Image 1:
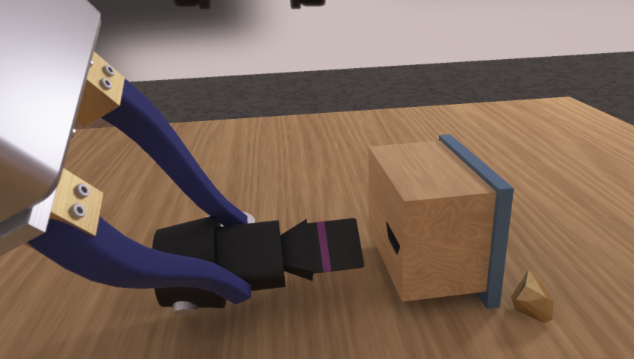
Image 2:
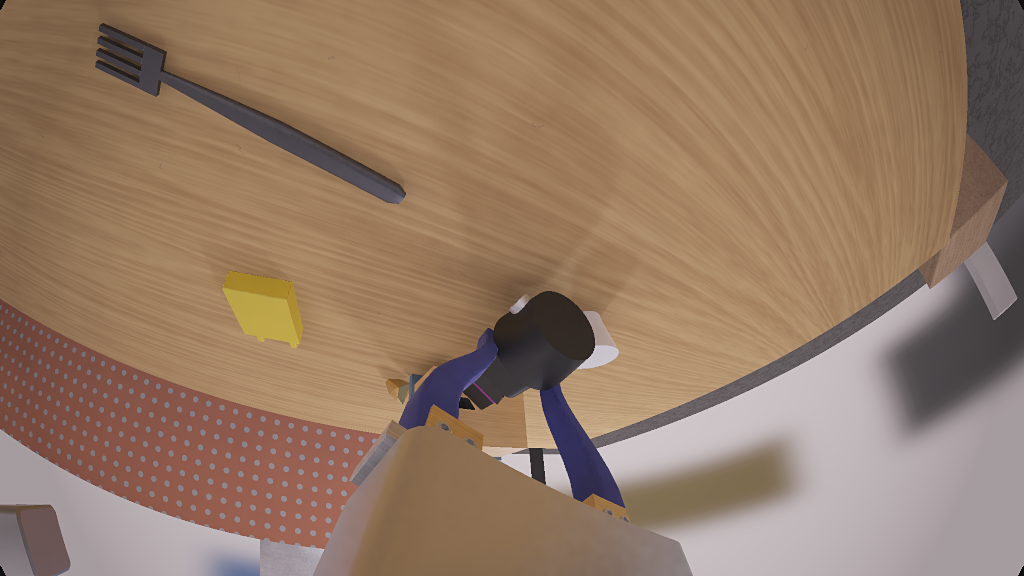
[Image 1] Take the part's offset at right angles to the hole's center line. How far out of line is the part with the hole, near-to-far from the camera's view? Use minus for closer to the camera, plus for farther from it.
+2.9 mm
